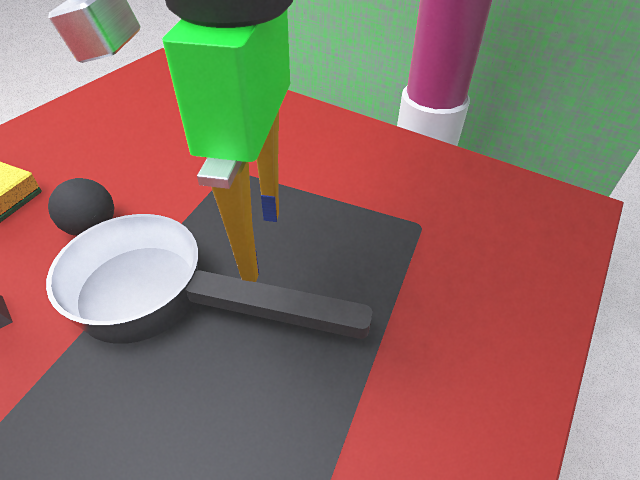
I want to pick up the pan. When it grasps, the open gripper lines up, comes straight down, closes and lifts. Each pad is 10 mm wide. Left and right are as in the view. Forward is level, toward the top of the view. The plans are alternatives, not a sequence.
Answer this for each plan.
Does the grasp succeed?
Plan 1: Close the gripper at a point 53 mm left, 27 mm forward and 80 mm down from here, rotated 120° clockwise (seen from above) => No
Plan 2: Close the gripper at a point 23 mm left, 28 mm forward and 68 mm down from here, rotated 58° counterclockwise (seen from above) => No
